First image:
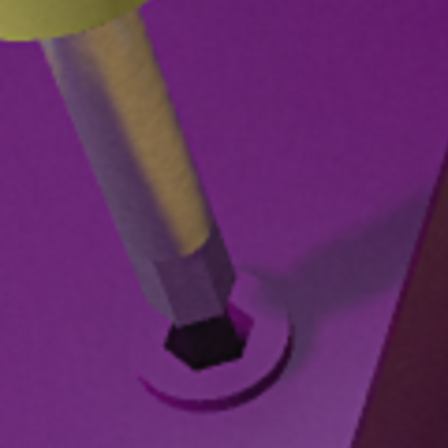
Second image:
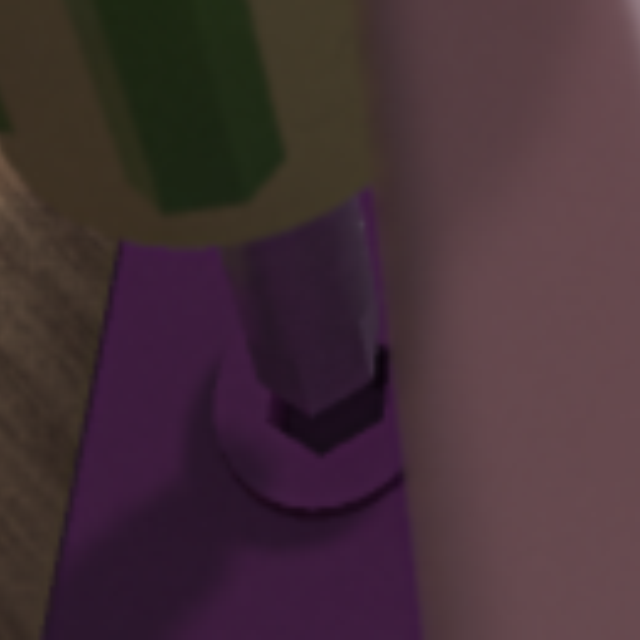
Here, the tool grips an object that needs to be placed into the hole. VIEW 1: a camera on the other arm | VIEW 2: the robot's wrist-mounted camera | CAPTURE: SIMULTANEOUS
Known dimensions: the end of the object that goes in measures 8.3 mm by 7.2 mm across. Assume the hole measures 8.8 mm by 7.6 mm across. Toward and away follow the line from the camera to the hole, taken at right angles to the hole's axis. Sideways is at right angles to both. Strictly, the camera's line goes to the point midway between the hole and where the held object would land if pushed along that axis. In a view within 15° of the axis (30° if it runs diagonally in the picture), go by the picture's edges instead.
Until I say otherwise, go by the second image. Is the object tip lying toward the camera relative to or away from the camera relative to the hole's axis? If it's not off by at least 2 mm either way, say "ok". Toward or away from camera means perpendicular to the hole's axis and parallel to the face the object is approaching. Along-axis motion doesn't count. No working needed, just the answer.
ok
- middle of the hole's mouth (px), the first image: (209, 333)
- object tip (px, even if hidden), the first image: (193, 293)
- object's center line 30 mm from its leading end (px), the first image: (105, 65)
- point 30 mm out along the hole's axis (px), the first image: (125, 116)
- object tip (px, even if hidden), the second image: (320, 351)
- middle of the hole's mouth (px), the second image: (329, 386)
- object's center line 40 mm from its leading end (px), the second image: (248, 61)
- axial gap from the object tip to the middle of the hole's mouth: 6.0 mm
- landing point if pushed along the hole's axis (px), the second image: (329, 386)
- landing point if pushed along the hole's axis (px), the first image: (209, 333)
